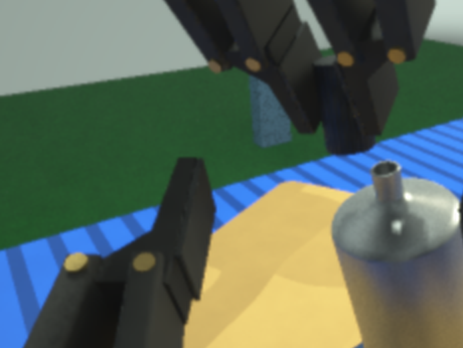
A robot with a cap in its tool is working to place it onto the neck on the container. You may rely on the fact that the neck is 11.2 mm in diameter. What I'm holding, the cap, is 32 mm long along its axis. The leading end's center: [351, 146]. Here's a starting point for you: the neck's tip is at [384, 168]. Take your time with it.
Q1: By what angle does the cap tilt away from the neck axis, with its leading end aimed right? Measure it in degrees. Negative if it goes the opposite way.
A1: -5

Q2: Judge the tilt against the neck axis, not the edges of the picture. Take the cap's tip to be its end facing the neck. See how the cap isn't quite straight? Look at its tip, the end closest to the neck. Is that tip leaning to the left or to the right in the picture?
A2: Left

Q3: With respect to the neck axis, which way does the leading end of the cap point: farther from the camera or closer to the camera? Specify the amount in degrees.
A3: 9° closer
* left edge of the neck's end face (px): [370, 171]
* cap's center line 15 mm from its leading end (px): [345, 106]
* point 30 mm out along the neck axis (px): [369, 94]
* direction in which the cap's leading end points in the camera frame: [0.15, 0.92, 0.37]
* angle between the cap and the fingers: 26°
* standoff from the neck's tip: 12 mm
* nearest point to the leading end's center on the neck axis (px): [379, 140]
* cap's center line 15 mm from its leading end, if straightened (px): [342, 109]
